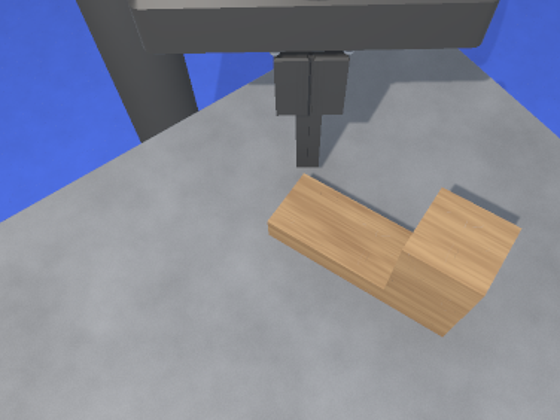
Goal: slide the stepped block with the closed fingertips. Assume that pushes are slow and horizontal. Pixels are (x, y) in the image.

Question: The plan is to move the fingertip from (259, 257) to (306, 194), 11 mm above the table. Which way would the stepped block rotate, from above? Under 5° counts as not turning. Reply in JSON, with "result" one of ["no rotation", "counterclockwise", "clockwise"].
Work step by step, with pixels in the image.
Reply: In the image, it goes mostly up.
The center of mass is at (406, 256). Projected to the push's height, it's at (401, 267).
The push's line passes left of the center of mass.
Pushing up, left of the center of mass, turns it clockwise.
Answer: {"result": "clockwise"}
